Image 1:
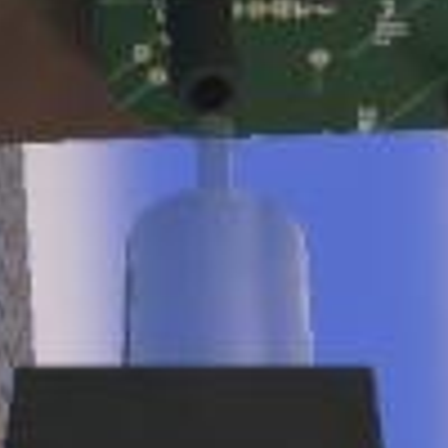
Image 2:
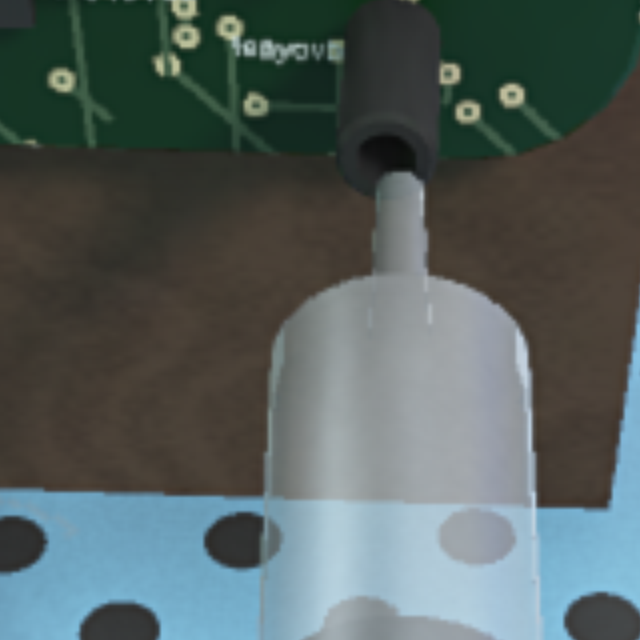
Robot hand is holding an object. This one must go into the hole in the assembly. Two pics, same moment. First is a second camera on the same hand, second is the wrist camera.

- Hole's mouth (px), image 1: [209, 94]
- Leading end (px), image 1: [214, 125]
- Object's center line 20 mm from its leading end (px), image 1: [215, 296]
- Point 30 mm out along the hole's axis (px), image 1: [242, 346]
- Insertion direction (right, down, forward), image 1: [-0.08, -0.83, 0.56]
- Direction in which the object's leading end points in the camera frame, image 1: [0.00, -0.85, 0.53]
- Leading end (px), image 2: [400, 189]
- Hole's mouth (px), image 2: [386, 160]
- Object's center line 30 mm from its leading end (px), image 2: [400, 570]
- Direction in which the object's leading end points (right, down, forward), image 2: [0.00, -0.85, 0.53]
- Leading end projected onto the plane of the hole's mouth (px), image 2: [401, 159]
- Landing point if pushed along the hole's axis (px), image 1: [210, 102]

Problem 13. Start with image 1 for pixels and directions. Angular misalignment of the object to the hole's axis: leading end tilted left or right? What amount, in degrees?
Right, 4.8°

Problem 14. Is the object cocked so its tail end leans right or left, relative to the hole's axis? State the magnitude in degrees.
Left, 4.8°

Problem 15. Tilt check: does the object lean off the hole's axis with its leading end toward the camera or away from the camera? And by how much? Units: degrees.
Toward, 1.2°

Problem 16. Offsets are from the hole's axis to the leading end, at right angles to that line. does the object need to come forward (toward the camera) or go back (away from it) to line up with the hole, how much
forward, 1 mm

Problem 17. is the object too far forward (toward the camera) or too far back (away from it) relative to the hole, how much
too far back, 1 mm

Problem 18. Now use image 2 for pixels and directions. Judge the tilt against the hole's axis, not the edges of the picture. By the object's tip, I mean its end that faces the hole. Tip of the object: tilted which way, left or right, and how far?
1.9° to the left

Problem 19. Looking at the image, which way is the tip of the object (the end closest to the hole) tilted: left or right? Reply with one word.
left
